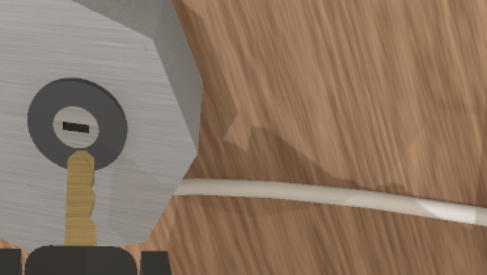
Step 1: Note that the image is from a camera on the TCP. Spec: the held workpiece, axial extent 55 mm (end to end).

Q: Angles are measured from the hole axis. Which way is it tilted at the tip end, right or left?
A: left
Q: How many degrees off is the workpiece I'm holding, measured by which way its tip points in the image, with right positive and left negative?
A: -14.4°
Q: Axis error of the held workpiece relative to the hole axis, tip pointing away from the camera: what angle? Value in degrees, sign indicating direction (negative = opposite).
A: -2.9
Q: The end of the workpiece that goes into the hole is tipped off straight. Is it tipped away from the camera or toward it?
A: toward
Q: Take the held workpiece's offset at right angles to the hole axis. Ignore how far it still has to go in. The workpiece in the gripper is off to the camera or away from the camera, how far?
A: Away from the camera, 1.6 mm.
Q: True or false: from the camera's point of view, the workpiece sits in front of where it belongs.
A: False
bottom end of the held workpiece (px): (81, 153)
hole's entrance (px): (75, 127)
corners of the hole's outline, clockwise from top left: (62, 121), (88, 124), (88, 133), (62, 129)
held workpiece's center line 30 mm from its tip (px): (81, 248)
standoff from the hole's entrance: 7.7 mm
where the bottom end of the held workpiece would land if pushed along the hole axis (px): (87, 138)
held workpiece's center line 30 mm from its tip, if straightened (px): (51, 232)
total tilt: 14.7°
